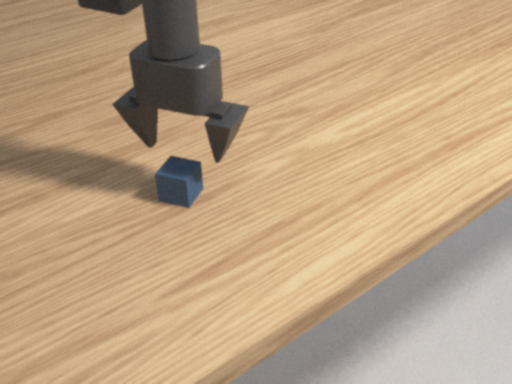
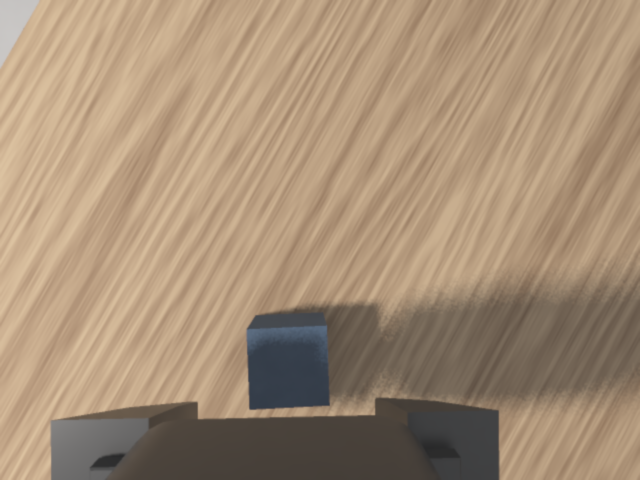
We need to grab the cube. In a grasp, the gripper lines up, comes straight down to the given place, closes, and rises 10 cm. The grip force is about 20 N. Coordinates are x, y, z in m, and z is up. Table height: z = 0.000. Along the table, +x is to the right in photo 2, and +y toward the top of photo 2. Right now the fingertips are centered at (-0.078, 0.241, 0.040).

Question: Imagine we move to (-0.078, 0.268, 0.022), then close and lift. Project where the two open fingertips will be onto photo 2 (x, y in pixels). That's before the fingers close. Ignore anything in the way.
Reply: (208, 335) and (368, 333)

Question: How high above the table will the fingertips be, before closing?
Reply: 0.022 m

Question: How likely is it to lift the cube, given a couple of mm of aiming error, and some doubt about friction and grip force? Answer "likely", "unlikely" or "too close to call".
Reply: likely
